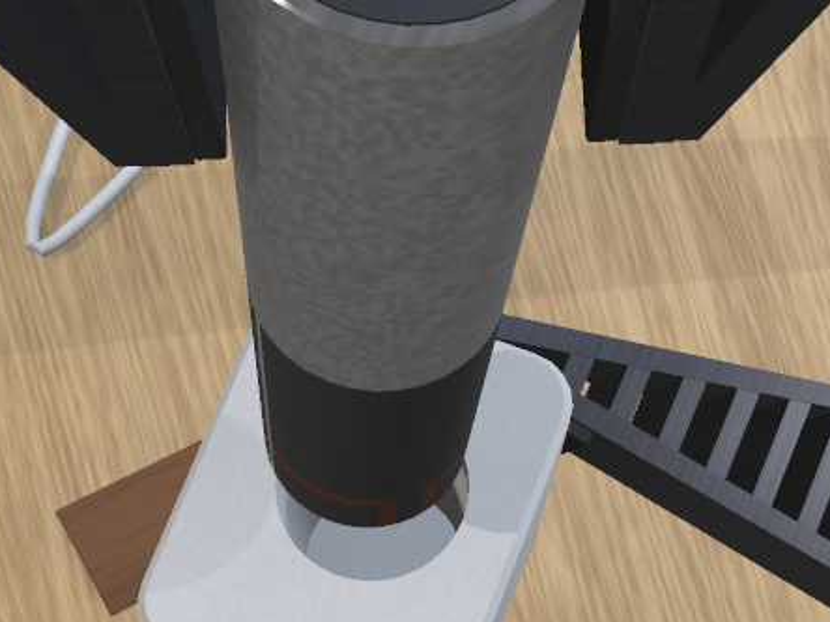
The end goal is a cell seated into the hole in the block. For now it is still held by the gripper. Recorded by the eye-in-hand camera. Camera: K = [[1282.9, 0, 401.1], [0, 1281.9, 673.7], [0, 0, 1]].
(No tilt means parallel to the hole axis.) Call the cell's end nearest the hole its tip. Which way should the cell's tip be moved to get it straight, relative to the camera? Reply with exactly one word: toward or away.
away
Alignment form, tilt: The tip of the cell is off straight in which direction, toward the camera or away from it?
The tip is off straight by 3° toward the camera.
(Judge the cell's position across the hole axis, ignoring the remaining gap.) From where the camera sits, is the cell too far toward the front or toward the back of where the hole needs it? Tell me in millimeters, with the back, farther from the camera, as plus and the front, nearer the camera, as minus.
+2.3 mm
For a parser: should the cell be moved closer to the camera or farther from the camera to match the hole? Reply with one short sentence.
It should be moved closer to the camera.
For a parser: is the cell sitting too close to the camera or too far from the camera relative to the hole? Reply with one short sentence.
It is too far from the camera.
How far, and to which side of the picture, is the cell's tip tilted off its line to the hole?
5° to the left
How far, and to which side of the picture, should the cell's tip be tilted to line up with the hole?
5° to the right
